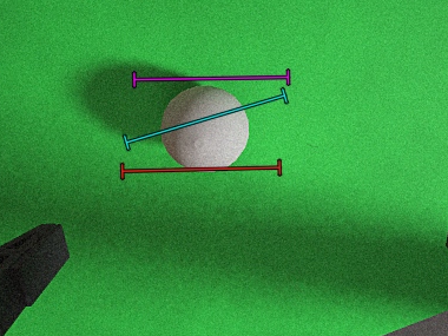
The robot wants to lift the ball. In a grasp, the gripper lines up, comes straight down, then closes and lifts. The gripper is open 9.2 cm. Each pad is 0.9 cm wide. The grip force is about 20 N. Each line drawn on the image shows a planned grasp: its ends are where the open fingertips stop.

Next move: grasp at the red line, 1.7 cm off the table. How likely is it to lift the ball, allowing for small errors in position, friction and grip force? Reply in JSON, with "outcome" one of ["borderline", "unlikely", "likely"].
{"outcome": "unlikely"}
